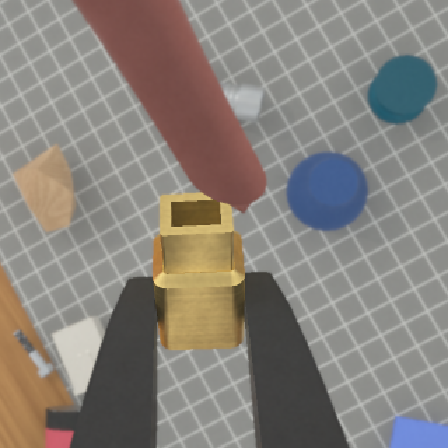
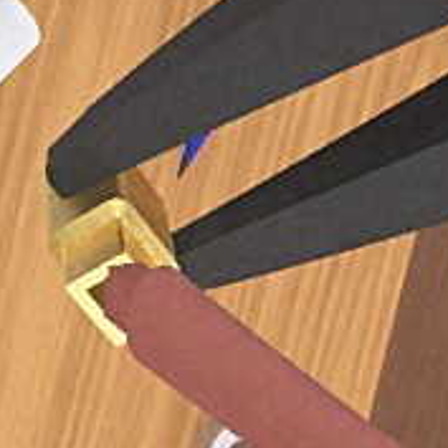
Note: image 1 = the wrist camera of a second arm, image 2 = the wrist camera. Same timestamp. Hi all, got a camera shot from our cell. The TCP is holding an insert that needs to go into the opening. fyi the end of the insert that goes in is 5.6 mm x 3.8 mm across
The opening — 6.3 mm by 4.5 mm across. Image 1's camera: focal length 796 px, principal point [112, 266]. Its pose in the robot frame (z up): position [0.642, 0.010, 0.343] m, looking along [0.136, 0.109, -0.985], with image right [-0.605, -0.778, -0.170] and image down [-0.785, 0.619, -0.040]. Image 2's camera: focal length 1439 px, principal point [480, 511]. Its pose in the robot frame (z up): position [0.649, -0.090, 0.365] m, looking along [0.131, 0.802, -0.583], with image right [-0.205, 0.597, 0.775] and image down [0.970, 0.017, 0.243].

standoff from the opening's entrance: 6.1 mm
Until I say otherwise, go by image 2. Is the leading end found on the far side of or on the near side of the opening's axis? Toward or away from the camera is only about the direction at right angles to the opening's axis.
near side
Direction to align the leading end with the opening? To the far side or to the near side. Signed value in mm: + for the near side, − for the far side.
-5.5
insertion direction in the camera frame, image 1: [0.11, 0.66, 0.74]
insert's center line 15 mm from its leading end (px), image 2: [208, 356]
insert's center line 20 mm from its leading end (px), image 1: [193, 118]
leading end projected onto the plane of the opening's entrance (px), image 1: [234, 226]
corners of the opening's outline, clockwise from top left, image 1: [170, 201], [219, 199], [221, 224], [171, 227]
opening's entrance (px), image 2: [120, 300]
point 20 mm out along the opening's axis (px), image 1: [189, 83]
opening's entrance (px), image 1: [195, 213]
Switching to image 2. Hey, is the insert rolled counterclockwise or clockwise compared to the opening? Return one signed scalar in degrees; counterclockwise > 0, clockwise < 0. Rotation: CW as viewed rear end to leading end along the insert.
-43
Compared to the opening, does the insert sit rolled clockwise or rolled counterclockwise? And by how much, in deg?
43° clockwise
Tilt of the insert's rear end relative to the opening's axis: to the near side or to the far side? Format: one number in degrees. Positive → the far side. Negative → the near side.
1
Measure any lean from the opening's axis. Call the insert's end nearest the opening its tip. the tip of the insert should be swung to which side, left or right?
right
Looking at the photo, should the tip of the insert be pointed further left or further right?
It should be pointed further right.
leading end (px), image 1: [234, 190]
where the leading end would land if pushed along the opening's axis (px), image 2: [115, 255]
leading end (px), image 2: [120, 287]
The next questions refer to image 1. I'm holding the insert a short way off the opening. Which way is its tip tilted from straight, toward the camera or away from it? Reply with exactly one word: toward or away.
away
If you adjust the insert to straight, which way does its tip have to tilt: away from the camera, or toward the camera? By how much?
Toward the camera, 25 degrees
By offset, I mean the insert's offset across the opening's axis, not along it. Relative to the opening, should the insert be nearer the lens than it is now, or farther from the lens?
Farther
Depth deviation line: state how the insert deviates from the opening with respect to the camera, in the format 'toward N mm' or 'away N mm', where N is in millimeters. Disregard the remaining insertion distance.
toward 2.5 mm
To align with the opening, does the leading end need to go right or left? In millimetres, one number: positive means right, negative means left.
-4.8
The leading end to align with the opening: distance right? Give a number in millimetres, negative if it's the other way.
-4.8
